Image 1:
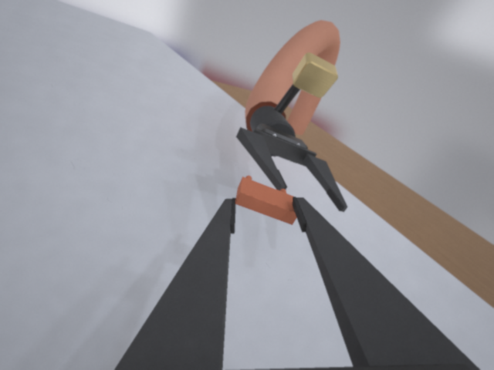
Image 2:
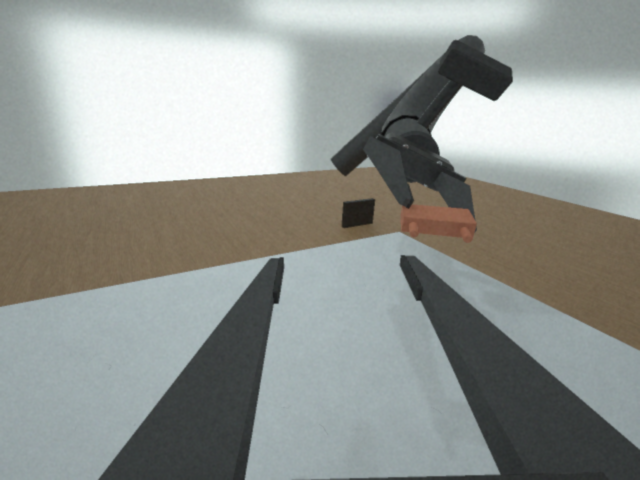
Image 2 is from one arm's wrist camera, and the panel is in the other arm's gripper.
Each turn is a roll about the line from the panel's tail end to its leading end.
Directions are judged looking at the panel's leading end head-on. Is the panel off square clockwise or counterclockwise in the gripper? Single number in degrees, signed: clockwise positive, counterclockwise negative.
-23
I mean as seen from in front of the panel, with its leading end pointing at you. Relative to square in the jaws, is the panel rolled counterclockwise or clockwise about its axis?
counterclockwise
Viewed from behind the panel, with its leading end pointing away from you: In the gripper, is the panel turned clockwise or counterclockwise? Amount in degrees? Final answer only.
23° clockwise
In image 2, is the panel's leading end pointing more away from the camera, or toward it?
toward
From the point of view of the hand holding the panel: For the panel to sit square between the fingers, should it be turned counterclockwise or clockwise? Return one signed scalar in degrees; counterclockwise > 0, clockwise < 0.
23
